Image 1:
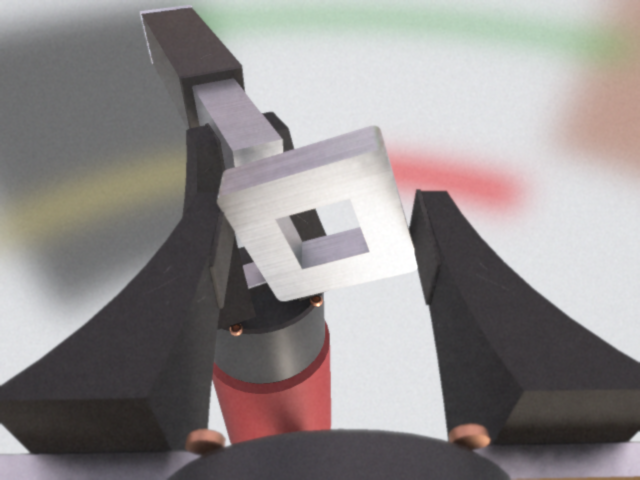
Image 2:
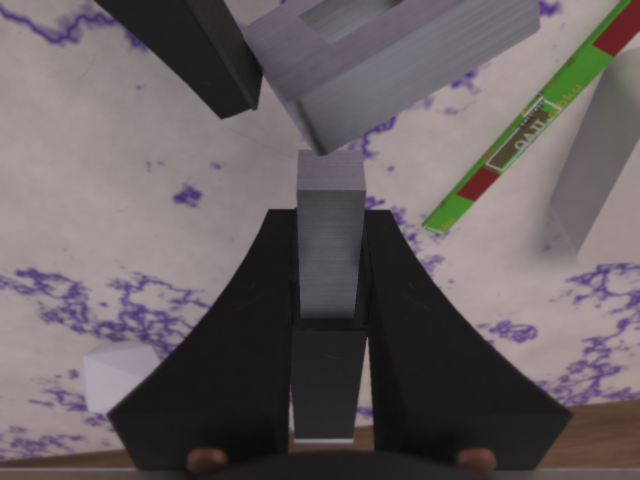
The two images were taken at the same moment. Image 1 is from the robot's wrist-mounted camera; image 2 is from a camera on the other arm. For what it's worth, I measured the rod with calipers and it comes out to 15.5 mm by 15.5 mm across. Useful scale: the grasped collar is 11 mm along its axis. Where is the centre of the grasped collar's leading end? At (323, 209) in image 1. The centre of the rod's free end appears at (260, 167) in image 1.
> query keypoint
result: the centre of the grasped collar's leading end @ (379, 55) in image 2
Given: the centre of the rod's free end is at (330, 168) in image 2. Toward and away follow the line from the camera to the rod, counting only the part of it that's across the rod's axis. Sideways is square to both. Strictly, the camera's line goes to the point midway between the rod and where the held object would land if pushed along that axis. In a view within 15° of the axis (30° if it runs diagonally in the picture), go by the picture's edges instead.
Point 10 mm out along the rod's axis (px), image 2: (331, 131)
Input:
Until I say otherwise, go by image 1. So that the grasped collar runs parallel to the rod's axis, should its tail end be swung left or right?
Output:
Right
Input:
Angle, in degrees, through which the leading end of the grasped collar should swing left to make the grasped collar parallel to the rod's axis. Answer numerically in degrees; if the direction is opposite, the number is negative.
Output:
21.9
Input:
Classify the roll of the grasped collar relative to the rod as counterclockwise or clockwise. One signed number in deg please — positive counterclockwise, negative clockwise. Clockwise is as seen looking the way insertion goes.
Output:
19.1
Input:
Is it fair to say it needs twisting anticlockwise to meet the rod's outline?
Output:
No
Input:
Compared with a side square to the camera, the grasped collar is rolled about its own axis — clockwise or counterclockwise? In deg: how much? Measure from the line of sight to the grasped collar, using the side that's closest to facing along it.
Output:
Counterclockwise, 16.5 degrees
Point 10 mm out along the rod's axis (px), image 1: (271, 184)
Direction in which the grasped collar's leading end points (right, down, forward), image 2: [0.40, 0.63, 0.67]
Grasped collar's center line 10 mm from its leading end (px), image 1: (324, 233)
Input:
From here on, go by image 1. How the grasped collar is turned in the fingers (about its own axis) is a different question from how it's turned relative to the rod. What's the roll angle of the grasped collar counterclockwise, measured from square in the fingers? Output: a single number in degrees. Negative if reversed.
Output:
19.1
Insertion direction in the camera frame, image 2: [-0.01, 0.71, 0.71]
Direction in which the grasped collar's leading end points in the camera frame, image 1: [-0.02, -0.69, 0.72]
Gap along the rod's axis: 26.9 mm
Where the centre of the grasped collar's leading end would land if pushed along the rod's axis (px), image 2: (368, 169)
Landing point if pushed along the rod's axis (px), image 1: (286, 160)
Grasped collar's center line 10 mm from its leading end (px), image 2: (361, 6)
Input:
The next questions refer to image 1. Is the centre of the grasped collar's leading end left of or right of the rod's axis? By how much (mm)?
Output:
Right, 7.8 mm
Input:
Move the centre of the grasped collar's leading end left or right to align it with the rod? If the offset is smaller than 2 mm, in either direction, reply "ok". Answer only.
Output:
Left
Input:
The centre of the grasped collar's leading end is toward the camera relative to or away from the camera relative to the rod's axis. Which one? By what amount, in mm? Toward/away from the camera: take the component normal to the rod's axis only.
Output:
Away, 3.9 mm
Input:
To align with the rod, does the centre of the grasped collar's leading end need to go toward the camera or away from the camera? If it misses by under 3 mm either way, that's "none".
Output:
Toward
